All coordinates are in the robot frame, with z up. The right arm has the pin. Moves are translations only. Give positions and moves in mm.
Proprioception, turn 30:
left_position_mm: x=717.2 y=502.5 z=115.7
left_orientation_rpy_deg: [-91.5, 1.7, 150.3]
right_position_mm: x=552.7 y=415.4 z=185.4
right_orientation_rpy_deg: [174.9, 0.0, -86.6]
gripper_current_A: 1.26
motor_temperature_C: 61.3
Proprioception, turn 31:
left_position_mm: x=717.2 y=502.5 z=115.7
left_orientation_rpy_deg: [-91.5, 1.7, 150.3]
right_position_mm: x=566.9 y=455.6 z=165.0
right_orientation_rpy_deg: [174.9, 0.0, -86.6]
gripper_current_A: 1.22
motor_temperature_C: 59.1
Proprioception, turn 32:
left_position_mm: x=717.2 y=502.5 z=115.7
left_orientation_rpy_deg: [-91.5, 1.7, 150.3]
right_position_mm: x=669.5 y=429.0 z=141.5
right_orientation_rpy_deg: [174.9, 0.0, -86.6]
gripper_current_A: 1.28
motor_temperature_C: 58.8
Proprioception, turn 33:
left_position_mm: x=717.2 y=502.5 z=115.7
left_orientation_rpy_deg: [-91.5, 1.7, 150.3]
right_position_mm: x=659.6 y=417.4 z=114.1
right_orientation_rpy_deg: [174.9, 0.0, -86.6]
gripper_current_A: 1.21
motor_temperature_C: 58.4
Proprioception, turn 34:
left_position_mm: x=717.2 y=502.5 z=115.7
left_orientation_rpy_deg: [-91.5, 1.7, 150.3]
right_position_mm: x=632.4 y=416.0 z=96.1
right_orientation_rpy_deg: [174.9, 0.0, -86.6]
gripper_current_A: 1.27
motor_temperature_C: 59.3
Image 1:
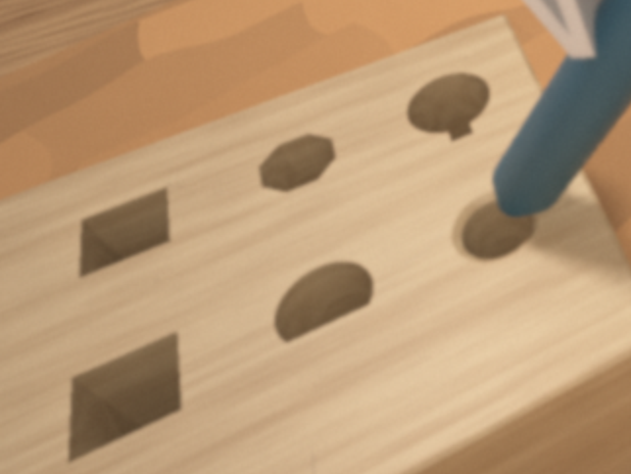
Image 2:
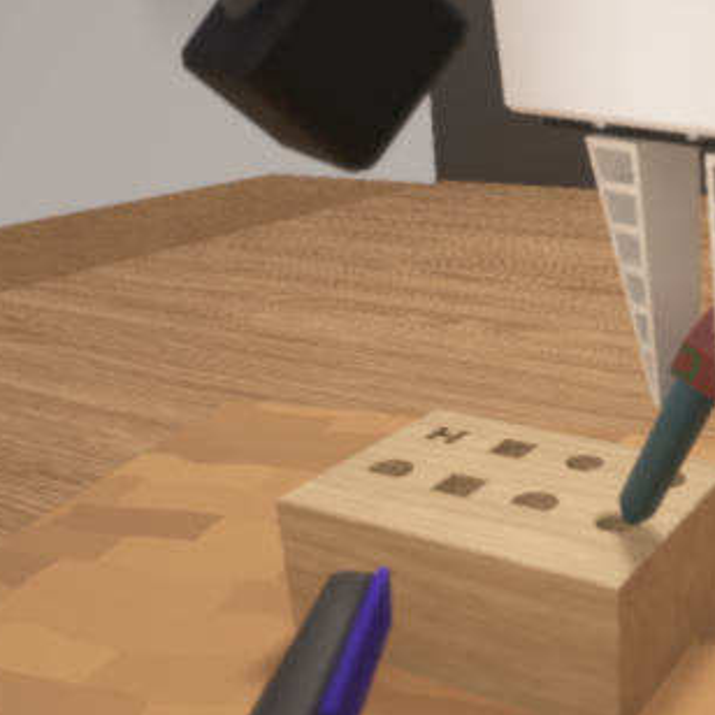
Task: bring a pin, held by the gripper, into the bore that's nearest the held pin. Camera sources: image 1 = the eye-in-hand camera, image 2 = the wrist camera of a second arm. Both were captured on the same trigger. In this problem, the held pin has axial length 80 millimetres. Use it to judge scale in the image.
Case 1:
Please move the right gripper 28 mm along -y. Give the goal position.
x=632.4 y=388.0 z=96.1
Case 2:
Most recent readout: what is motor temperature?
59.3 C
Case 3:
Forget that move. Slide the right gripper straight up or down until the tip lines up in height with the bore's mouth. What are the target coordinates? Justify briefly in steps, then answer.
Now at x=632.4 y=416.0 z=96.1
Move by x=0.0 y=0.0 z=-1.9
x: 632.4 + 0.0 = 632.4
y: 416.0 + 0.0 = 416.0
z: 96.1 - 1.9 = 94.2
So: x=632.4 y=416.0 z=94.2
